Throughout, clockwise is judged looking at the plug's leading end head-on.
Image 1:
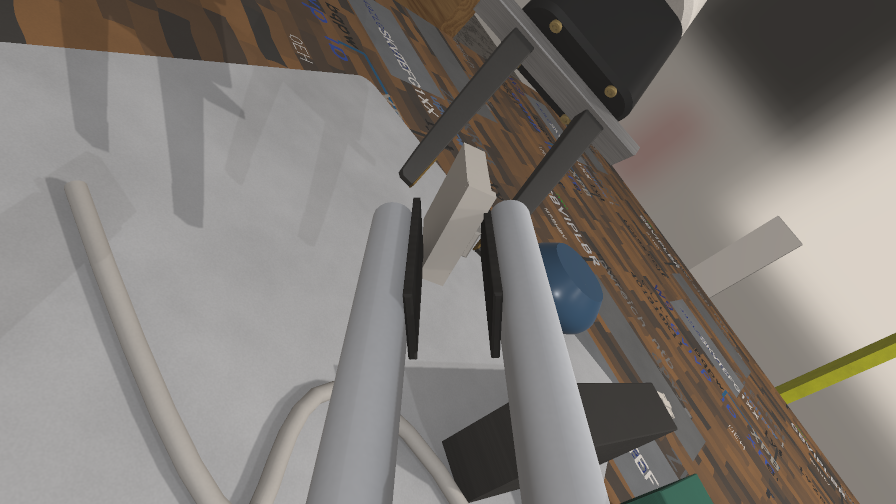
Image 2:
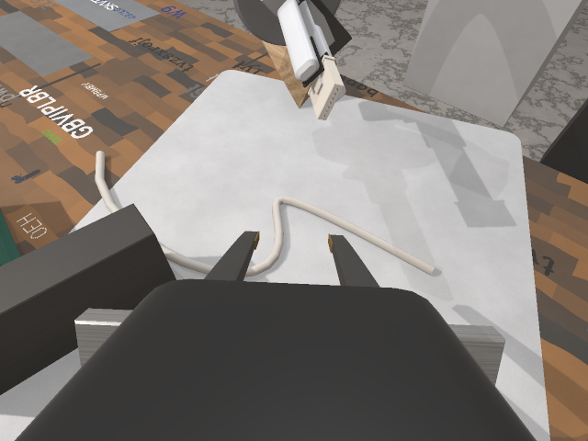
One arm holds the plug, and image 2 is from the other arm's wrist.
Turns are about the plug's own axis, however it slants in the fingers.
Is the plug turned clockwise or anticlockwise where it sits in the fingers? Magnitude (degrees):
Anticlockwise, 27 deg
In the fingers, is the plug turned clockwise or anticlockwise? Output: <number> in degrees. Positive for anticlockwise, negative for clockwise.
+27
